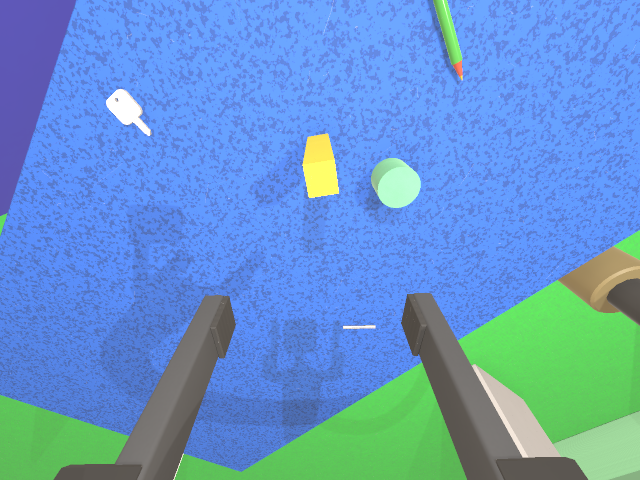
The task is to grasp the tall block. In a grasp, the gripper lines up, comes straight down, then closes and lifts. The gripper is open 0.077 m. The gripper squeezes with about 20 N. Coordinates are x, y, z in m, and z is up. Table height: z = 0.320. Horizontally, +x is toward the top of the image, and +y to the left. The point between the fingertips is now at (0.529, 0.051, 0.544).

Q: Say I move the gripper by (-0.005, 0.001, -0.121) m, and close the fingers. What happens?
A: The fingers miss it, and close on air.

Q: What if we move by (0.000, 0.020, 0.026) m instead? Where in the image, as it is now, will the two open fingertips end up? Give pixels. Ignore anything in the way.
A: (158, 361) and (368, 359)

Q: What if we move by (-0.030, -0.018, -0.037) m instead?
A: (285, 302) and (407, 301)
